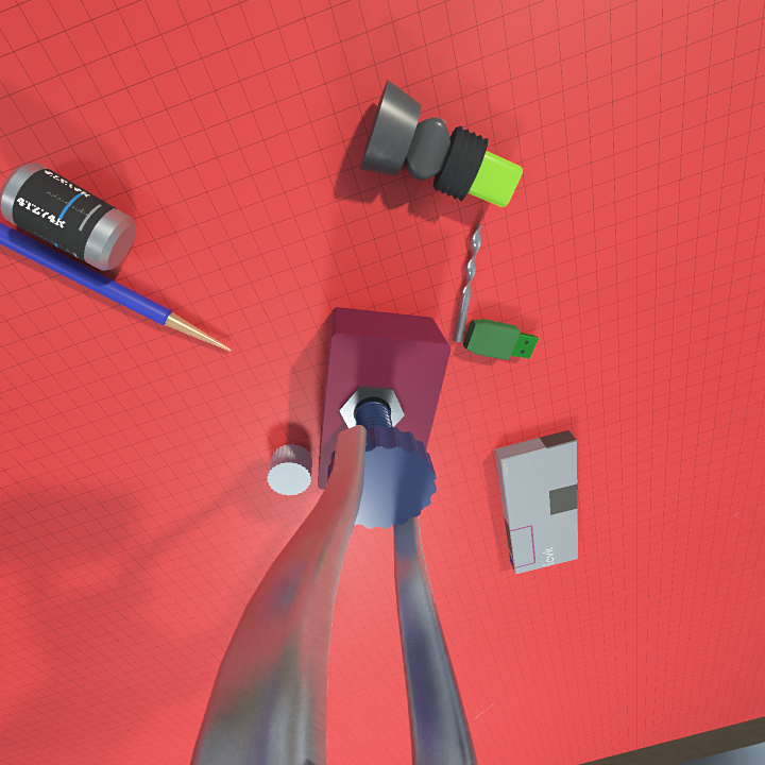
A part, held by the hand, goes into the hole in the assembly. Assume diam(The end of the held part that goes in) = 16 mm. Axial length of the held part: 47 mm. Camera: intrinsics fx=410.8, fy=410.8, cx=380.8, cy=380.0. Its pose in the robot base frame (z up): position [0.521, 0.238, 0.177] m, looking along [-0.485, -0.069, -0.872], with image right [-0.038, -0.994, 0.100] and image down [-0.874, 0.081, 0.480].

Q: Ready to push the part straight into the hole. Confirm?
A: Yes. It's lined up and straight, so guide it straight in.
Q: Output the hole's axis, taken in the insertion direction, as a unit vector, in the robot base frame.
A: [0.00, 0.00, -1.00]
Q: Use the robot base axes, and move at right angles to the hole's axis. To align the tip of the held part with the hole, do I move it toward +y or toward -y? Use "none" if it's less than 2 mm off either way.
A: none
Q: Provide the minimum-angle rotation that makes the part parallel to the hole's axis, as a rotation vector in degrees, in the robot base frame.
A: [0, 0, 0]
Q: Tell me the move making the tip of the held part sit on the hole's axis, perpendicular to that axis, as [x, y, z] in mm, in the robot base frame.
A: [0.1, -0.1, 0.0]
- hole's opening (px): [372, 413]
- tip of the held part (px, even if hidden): [372, 415]
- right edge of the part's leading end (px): [388, 413]
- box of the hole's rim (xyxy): [353, 396, 391, 428]
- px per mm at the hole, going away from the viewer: 1.8
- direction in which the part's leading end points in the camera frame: [-0.10, -0.48, 0.87]
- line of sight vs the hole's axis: 34°
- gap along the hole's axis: 2.0 mm
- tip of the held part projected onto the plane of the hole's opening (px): [372, 413]
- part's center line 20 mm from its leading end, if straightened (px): [376, 443]
